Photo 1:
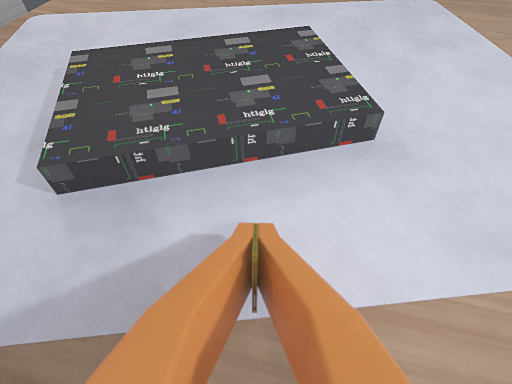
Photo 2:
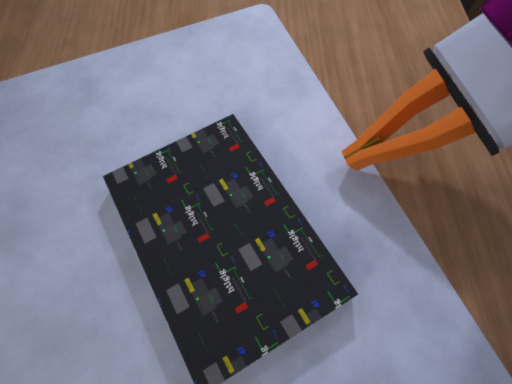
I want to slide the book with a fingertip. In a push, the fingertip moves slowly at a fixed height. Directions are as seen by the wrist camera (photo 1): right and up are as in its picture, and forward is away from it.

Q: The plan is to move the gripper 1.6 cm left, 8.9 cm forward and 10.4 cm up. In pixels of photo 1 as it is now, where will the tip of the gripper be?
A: (234, 89)

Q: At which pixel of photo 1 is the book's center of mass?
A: (210, 91)

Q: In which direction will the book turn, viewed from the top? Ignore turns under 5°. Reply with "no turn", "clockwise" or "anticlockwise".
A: anticlockwise

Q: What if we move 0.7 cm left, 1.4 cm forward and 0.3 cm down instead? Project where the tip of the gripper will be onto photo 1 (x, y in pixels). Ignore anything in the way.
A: (242, 247)

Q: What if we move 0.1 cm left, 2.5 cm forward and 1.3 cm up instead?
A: (254, 214)

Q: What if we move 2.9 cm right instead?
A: (317, 246)

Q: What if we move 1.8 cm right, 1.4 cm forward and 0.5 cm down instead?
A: (289, 251)
